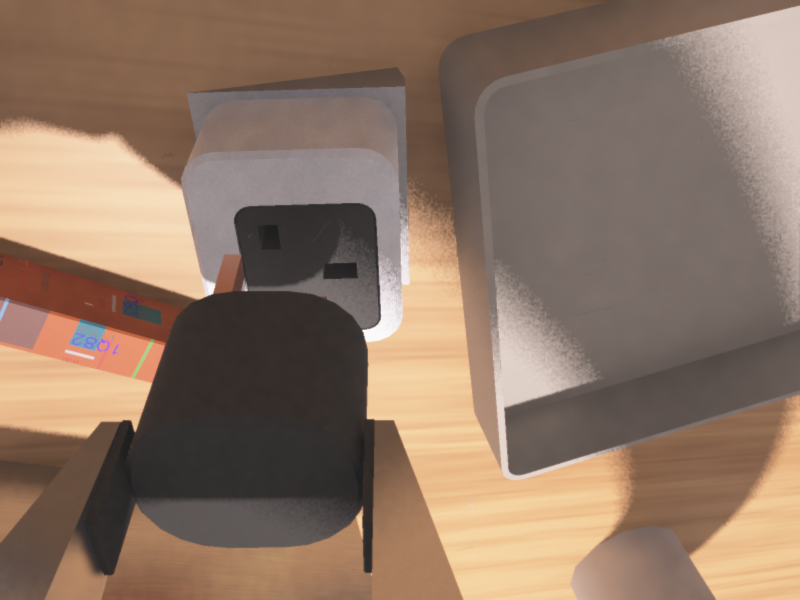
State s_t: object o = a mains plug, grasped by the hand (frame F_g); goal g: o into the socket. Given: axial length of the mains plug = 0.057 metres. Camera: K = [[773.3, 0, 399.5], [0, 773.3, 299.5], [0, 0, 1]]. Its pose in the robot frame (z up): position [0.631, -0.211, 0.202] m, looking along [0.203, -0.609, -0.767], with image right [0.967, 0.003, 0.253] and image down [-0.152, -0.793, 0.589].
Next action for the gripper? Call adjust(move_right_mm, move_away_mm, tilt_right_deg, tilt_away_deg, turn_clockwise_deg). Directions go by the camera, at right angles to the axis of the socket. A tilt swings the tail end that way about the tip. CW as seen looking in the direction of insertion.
adjust(6.6, 1.4, 0, 0, -2)

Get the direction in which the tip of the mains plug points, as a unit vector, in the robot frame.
[0.24, 0.00, -0.97]

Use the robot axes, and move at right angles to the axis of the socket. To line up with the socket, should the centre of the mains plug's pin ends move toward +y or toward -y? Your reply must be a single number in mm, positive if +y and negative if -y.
-2.7

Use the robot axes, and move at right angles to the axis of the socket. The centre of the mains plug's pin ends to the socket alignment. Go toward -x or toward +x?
+x

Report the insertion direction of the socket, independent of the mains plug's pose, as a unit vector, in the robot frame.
[0.24, 0.01, -0.97]
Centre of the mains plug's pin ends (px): [279, 301]
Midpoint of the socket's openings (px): [311, 271]
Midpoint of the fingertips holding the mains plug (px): [252, 443]
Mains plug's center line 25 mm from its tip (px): [267, 372]
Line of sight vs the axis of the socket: 36°
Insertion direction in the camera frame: [-0.02, -0.61, 0.79]
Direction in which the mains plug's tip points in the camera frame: [-0.02, -0.61, 0.79]
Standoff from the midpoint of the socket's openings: 16.0 mm
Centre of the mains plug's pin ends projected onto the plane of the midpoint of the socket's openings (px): [286, 263]
